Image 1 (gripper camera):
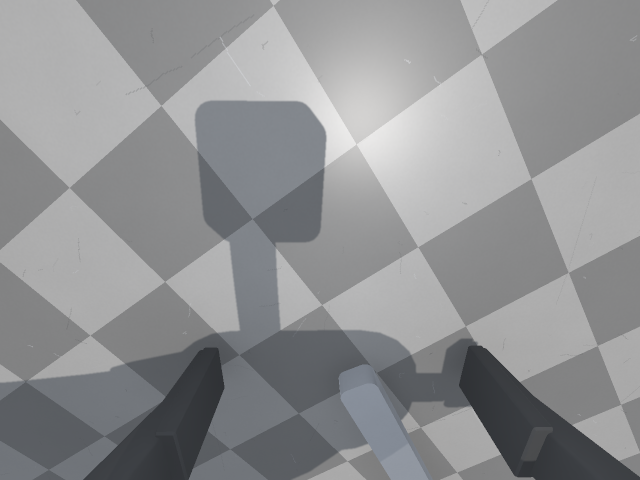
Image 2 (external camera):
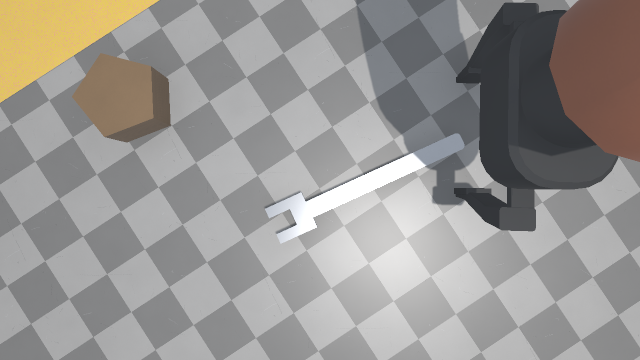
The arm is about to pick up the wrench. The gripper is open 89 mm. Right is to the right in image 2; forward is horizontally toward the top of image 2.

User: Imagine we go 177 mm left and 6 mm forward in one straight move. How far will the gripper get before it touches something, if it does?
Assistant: About 61 mm
